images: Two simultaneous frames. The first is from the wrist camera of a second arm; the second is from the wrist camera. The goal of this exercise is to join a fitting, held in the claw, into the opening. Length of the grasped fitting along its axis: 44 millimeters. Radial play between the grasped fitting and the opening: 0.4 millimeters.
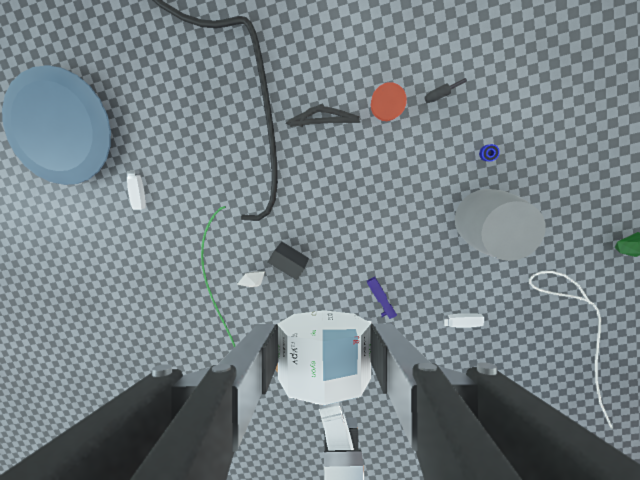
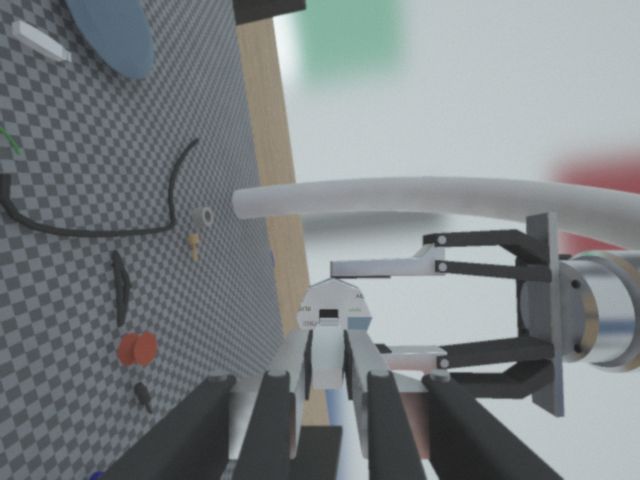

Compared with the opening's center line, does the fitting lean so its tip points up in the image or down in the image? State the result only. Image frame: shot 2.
Up
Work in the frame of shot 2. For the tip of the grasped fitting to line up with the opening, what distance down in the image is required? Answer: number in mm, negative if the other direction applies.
-1.5
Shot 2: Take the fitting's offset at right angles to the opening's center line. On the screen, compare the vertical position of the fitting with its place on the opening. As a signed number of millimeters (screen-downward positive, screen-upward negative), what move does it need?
-1.5 mm
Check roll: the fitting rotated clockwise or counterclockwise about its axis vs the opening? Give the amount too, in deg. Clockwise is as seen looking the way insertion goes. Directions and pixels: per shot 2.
0°
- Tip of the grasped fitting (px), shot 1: (329, 401)
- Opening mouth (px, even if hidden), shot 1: (325, 377)
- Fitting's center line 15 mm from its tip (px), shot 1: (337, 432)
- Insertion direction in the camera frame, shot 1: [-0.01, -1.00, -0.07]
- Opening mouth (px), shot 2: (328, 318)
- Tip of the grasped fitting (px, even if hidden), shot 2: (329, 326)
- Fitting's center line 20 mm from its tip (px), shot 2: (328, 346)
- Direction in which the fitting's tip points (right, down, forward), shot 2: [0.03, -0.18, 0.98]
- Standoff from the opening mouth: 11.0 mm
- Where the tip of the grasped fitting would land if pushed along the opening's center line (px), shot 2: (329, 322)
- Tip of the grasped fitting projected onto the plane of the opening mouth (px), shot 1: (329, 377)
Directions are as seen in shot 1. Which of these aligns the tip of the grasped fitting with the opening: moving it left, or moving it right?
Left
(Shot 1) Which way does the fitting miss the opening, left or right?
right
